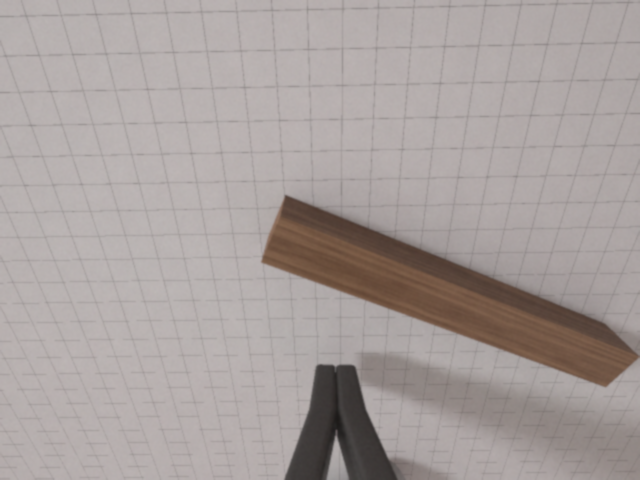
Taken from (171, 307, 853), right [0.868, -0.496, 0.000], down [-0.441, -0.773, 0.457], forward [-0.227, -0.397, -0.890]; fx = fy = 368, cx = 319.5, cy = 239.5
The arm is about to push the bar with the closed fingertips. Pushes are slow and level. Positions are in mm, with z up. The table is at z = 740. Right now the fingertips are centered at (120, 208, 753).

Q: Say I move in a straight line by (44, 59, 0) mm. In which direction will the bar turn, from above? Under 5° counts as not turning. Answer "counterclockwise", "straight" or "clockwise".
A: clockwise

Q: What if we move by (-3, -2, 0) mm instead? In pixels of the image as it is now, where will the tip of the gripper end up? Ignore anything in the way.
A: (331, 386)

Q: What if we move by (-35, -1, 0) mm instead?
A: (258, 413)

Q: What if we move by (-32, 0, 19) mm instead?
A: (256, 455)

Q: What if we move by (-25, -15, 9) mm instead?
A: (299, 446)

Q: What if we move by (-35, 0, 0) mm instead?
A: (257, 412)
